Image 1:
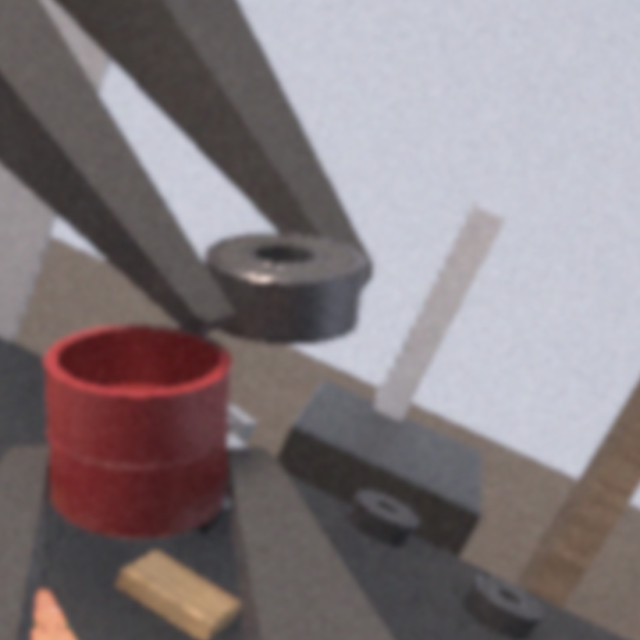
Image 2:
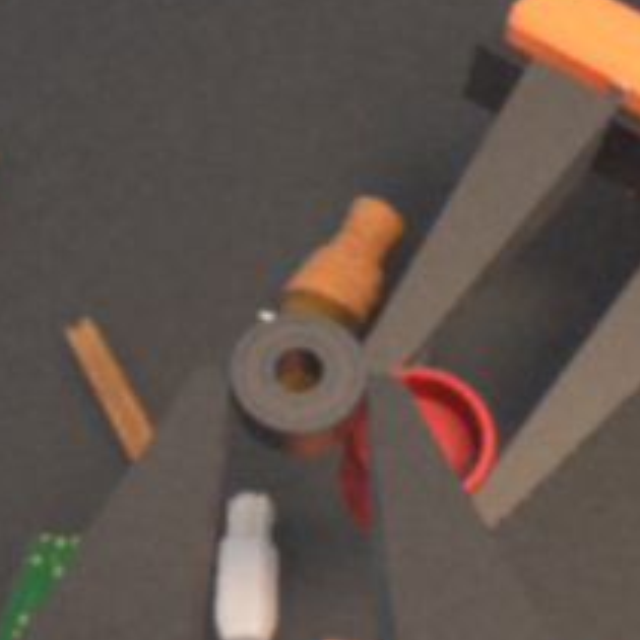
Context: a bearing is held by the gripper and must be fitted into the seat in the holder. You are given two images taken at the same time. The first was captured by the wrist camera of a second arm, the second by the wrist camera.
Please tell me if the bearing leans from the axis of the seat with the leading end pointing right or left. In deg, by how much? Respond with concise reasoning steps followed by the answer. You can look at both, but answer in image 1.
Leading end at (279, 316)
10 mm back along its center line: (284, 254)
If it were straight, that would be at (283, 254)
The difference has a component of 1.0 px right
At about 6.58 px/mm, that's 1.0 / 6.58 = 0.2 mm
Its back end leans asin(0.2 / 10) = 1° that way, so its leading end points left
Answer: left, 1 deg
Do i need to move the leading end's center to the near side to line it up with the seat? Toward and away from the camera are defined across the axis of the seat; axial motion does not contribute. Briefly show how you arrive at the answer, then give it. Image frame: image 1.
Image 1: leading end at (279, 316), seat at (138, 357)
Image 2: leading end at (298, 394), seat at (419, 433)
Let g be the gap along the axis, d the offset away from image 1's camera, and s the offset to the right in image 1
s ≈ 21.4 mm
In image 1 it looks 6.4 mm out along the axis: 0.93 g + 0.38 d - 0.03 s = 6.4
In image 2 it looks -0.4 mm out along the axis: 0.42 g - 0.84 d + 0.34 s = -0.4
Solving: g = 3.2 mm, d = 10.7 mm
Answer: yes
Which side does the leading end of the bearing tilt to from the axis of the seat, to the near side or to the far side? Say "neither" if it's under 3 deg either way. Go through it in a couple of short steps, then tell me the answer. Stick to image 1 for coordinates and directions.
If it were straight, the bearing would be seen about 70° from end-on
It's seen about 70° from end-on
Its back end leans 70 - 70 = 0°
Answer: neither
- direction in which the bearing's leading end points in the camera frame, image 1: [-0.02, 0.88, 0.48]
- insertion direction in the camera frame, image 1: [0.00, 0.88, 0.48]
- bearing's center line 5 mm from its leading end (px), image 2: (298, 382)
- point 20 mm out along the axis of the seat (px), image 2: (435, 387)
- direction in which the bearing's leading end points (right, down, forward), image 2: [-0.01, 0.45, 0.90]
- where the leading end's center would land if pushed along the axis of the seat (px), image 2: (298, 401)
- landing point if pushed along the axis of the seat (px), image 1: (277, 335)
